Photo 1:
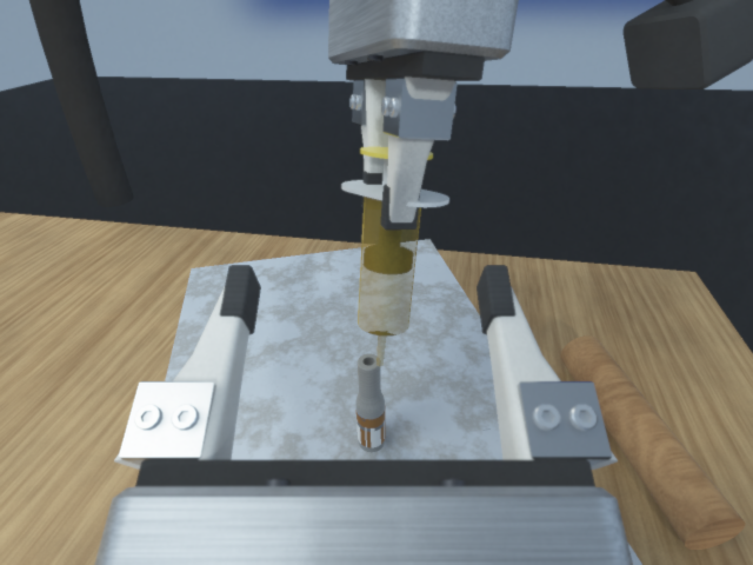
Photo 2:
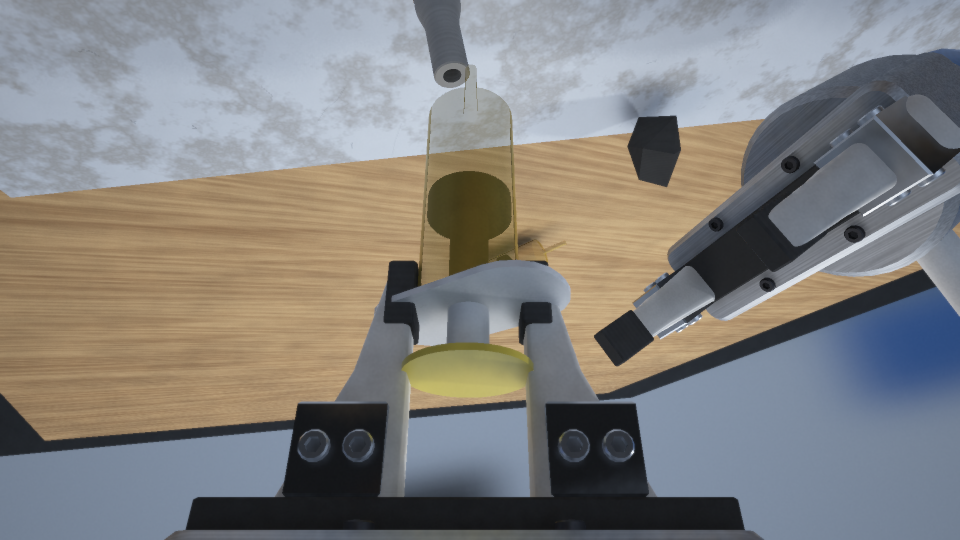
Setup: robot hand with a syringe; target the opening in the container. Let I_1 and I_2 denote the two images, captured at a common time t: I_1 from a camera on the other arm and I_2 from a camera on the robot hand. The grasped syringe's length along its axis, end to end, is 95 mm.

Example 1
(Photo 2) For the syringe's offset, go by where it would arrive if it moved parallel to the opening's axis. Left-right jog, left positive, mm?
5.9 mm

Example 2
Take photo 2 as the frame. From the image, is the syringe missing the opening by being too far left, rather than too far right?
No

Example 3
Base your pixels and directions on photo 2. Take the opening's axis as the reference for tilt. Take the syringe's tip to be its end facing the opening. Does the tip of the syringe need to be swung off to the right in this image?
No.

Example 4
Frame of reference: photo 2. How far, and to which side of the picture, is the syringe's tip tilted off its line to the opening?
9° to the right

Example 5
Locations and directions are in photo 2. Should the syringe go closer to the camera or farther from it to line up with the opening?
Farther

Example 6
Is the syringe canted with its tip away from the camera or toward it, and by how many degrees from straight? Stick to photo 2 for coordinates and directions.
Tip away from the camera, 9°
